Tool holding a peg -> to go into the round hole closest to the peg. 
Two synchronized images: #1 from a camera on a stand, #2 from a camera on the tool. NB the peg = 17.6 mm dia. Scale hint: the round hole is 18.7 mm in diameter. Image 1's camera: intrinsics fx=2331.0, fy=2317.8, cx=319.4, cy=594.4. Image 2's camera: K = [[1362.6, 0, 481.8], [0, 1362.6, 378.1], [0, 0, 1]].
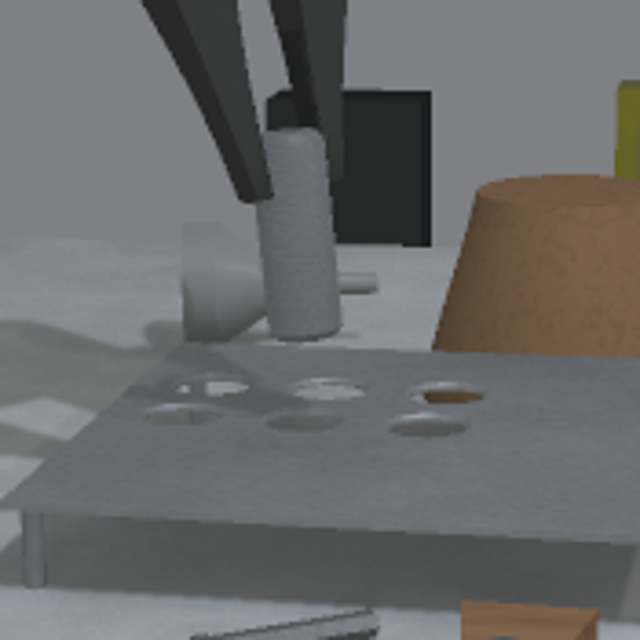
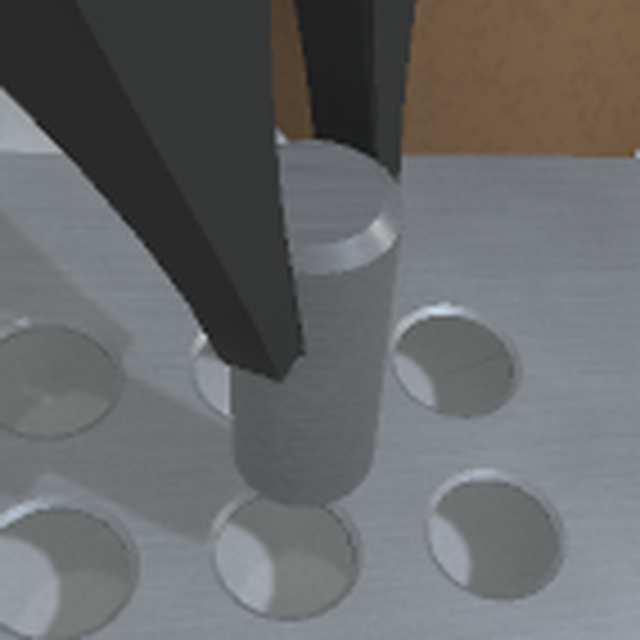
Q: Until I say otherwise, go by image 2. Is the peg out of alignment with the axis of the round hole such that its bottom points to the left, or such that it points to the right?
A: Right
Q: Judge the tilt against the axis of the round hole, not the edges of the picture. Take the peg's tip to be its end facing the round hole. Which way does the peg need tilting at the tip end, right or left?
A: Left
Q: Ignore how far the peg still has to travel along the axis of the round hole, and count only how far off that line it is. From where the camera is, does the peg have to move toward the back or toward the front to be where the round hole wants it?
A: front
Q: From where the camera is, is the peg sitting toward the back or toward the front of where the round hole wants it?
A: back
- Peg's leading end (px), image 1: (306, 337)
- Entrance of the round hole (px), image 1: (302, 419)
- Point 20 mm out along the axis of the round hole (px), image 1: (301, 337)
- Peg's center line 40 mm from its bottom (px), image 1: (288, 167)
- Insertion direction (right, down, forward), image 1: [0.01, 0.94, 0.34]
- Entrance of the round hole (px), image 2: (286, 549)
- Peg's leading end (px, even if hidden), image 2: (303, 454)
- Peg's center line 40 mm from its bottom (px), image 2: (312, 246)
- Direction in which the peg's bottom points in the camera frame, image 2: [-0.13, 0.57, 0.81]
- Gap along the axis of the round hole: 19.4 mm
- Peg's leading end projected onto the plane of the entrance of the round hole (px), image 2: (286, 526)
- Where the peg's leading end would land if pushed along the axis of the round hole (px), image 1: (308, 415)
